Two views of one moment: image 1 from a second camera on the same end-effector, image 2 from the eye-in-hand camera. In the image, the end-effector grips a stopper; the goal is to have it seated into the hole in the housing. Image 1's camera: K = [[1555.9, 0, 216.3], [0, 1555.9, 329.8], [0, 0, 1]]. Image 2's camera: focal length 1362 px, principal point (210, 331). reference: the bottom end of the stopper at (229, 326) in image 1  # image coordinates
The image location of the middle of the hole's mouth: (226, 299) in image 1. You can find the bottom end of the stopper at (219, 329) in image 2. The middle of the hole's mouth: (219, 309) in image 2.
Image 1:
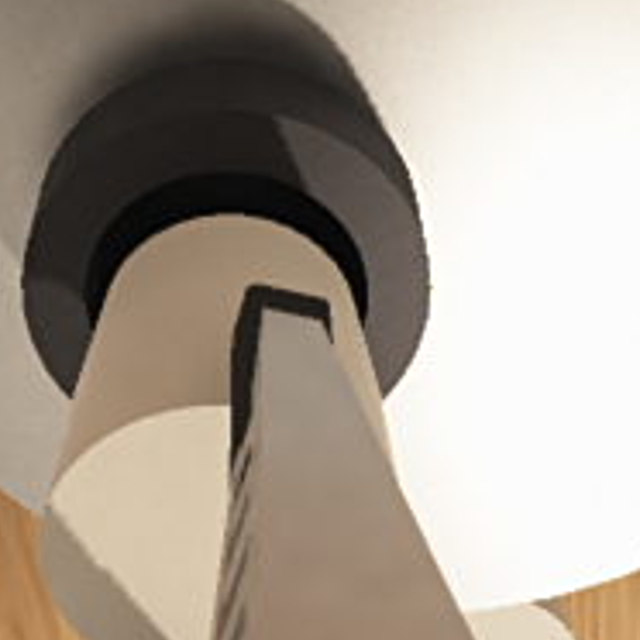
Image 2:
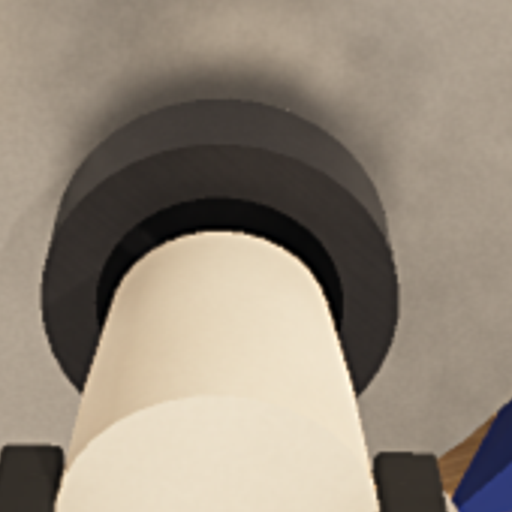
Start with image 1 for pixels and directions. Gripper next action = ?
It's lined up and straight, so push it straight in.
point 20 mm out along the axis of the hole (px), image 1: (224, 403)
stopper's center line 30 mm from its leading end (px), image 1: (225, 503)
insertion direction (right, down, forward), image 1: [0.02, -0.53, 0.85]
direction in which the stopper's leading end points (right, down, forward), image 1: [0.02, -0.53, 0.84]
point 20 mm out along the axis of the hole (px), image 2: (217, 400)
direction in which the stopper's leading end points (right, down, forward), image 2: [0.01, -0.53, 0.85]
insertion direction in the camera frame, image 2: [0.02, -0.53, 0.85]
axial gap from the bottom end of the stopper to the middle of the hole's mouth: 5.5 mm
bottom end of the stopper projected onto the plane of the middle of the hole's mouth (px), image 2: (219, 306)
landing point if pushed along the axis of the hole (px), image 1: (230, 300)
